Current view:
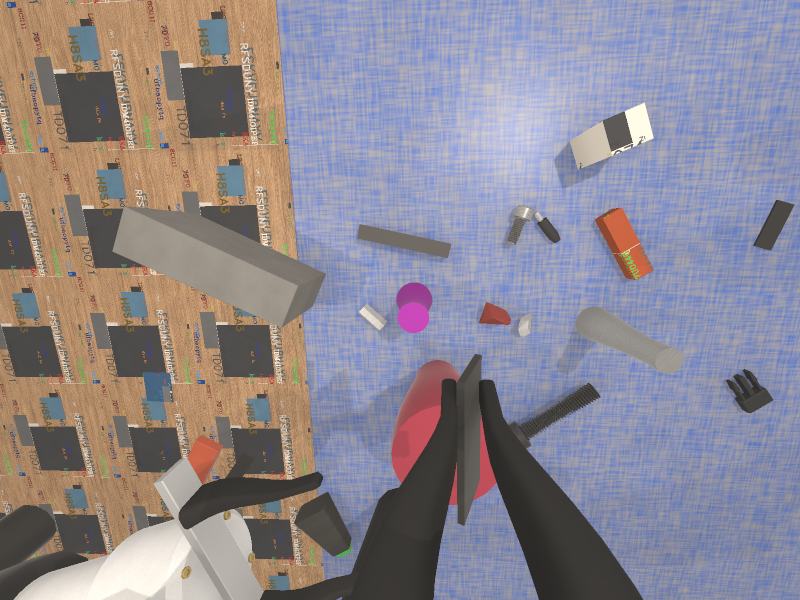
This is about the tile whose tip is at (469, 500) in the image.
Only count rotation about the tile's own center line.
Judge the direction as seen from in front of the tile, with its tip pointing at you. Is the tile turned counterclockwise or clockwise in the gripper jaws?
Counterclockwise

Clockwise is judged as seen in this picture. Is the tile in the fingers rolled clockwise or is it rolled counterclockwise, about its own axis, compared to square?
Clockwise

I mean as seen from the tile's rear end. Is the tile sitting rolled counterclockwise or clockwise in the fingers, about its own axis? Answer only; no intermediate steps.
Clockwise

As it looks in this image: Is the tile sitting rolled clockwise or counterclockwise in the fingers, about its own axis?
Clockwise
